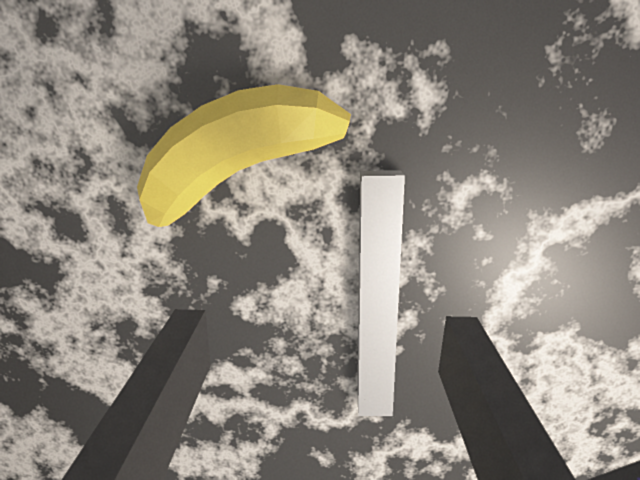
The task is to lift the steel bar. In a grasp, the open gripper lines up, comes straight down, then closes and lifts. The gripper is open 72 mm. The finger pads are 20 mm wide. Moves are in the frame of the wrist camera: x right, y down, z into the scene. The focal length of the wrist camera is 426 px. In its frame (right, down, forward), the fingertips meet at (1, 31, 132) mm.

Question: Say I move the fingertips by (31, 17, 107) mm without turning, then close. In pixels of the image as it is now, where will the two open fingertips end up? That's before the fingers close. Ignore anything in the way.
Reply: (313, 323) and (441, 326)

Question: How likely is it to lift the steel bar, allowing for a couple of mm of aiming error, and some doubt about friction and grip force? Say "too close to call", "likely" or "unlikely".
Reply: likely

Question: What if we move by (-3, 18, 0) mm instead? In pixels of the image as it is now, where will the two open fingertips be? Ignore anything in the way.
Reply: (198, 394) and (431, 401)

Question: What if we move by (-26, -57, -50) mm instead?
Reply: (5, 102) and (377, 109)

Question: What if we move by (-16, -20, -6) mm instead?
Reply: (149, 275) and (393, 281)

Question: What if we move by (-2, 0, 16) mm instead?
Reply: (214, 326) and (421, 332)

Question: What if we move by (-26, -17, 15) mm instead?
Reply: (144, 278) and (352, 284)

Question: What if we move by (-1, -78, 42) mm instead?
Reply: (234, 123) and (409, 126)

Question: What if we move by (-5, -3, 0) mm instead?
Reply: (194, 326) and (426, 332)

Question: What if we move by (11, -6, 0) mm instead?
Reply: (244, 318) and (477, 324)
